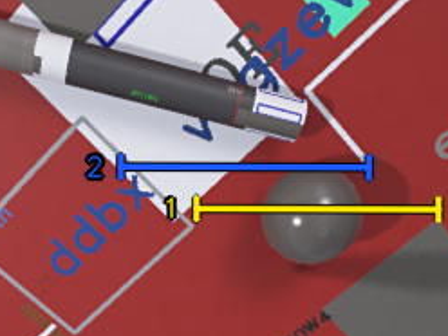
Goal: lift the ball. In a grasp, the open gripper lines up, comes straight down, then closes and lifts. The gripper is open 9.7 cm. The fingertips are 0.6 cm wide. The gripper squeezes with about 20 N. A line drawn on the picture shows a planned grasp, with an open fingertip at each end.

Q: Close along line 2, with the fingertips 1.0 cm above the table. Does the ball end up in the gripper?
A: No.
